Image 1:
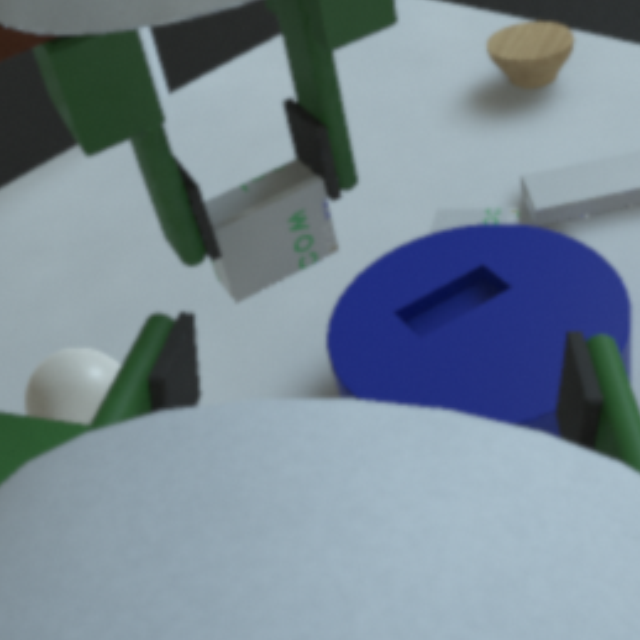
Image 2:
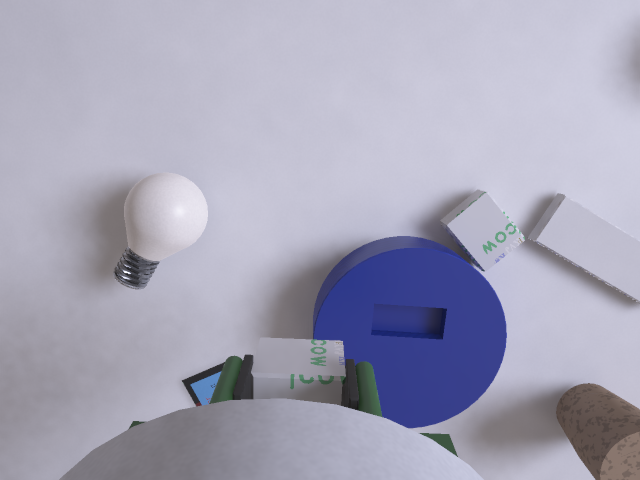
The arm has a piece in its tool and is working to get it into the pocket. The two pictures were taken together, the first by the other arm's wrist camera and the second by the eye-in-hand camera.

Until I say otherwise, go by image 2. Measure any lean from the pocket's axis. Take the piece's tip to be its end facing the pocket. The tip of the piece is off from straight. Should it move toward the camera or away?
away

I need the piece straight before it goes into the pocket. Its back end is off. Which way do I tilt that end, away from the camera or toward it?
Toward the camera.

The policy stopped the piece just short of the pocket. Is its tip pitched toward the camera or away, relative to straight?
Its tip is pitched toward the camera.

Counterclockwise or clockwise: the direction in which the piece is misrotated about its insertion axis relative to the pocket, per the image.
counterclockwise

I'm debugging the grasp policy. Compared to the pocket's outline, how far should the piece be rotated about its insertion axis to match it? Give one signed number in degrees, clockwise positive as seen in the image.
2°

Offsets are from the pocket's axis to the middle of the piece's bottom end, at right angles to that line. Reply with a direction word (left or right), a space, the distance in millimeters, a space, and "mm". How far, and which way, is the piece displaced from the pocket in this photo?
left 39.4 mm

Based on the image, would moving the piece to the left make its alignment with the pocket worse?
Yes

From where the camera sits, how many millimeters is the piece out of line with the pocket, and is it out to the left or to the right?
39.4 mm, to the left

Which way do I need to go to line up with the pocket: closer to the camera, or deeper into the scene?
Deeper into the scene.

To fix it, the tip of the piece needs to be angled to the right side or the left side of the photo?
It needs to be angled to the left side.
